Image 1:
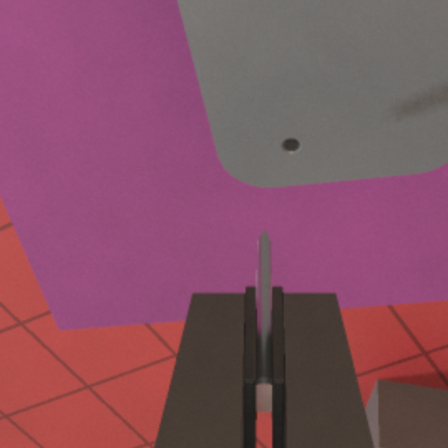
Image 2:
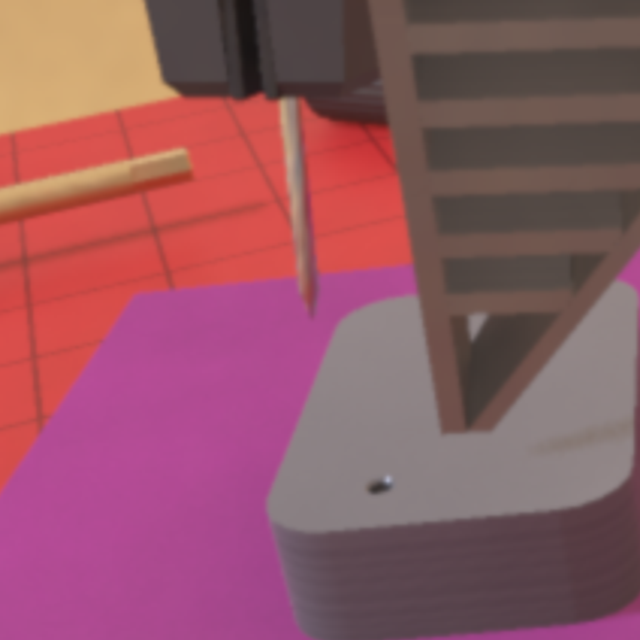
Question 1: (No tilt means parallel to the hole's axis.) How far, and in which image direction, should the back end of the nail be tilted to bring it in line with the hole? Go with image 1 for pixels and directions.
3° to the left
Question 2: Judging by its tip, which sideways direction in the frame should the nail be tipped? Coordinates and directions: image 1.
Right
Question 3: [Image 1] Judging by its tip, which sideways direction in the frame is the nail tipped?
Left
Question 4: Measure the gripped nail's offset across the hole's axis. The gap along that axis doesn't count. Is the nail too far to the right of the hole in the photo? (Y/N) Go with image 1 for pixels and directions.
N
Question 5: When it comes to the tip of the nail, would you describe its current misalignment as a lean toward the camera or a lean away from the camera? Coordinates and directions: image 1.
Away
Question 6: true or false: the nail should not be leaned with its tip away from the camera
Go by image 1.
true
